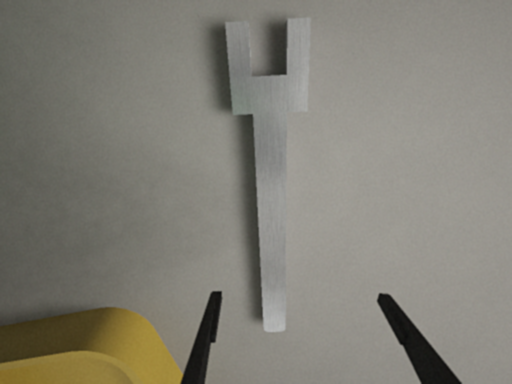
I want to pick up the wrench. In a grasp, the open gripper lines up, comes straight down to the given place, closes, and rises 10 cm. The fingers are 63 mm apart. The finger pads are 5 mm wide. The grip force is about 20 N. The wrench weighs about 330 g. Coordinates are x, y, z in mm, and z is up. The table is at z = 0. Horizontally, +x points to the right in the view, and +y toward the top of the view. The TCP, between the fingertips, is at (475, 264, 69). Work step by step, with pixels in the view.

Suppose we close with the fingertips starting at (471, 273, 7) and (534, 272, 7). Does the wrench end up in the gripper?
Open fingertips: (278, 204) and (379, 206)
Their height above the table: 7 mm
Way in: a finger hits the wrench at (276, 209).
Answer: No.
